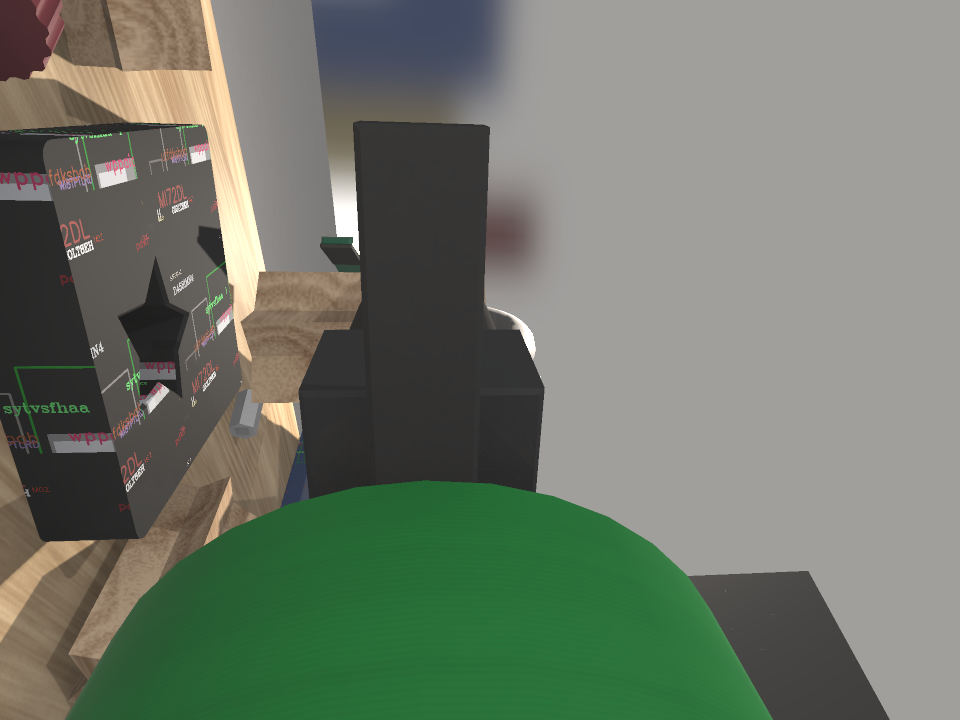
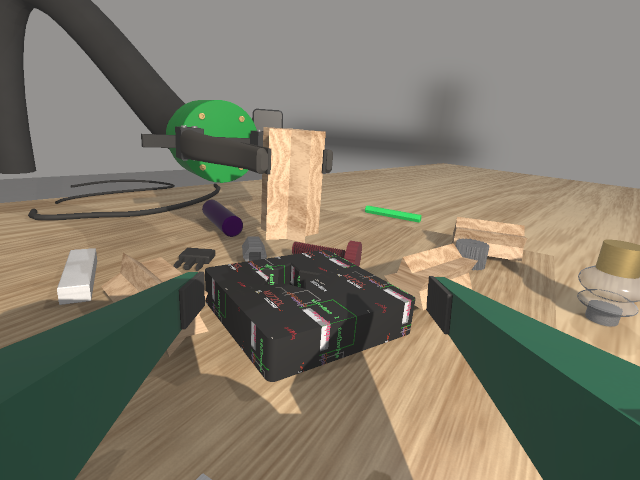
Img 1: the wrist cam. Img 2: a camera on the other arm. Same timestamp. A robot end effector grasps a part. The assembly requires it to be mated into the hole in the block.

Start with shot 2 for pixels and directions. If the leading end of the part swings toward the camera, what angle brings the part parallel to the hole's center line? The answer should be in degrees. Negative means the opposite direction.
0

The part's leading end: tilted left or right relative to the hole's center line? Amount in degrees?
0°
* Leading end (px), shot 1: (261, 341)
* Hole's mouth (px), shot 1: (159, 340)
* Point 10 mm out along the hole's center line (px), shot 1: (196, 339)
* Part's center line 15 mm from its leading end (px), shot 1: (314, 341)
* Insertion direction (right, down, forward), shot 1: [-1.00, 0.01, -0.10]
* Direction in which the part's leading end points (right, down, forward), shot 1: [-1.00, 0.00, -0.10]
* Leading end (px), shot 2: (288, 233)
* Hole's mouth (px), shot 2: (287, 275)
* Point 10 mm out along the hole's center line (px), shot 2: (287, 260)
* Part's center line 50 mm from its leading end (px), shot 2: (292, 154)
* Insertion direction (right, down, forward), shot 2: [-0.07, 0.95, 0.30]
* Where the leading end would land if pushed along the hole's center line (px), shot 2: (286, 274)
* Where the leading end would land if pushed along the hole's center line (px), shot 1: (158, 341)

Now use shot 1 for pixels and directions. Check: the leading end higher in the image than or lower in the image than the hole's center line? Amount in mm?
Lower, 0.4 mm
